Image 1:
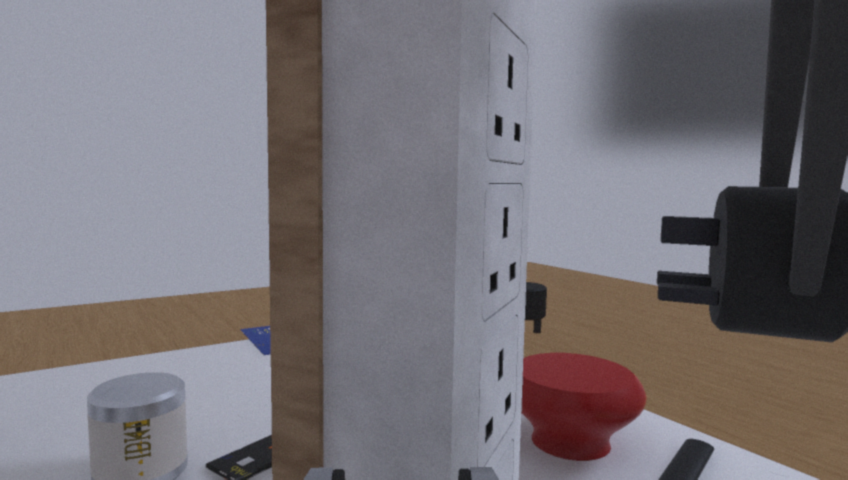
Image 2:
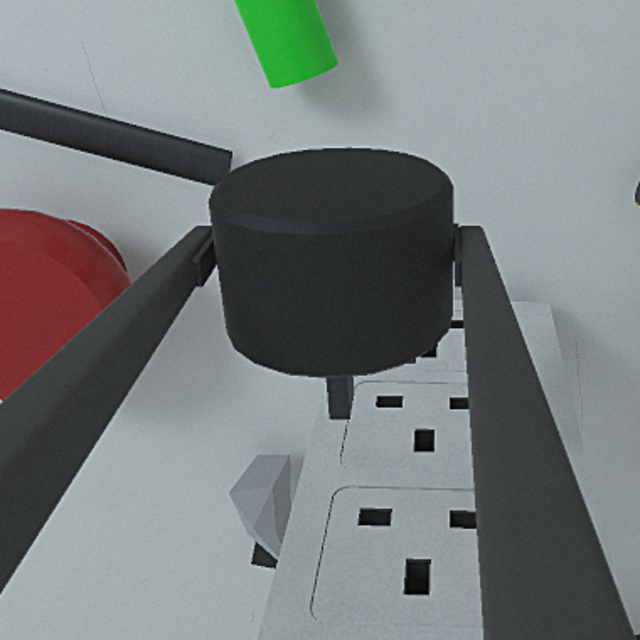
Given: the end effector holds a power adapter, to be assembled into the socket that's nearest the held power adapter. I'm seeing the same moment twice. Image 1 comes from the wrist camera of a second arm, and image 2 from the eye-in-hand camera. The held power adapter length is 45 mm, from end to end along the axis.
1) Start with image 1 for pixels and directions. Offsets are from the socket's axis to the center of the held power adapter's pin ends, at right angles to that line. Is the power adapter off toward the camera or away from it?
away
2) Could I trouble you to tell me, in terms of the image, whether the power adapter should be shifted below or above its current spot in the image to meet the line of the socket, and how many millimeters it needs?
Below, 0.9 mm
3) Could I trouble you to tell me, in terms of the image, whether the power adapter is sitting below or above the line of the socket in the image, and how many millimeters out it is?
Above, 0.9 mm
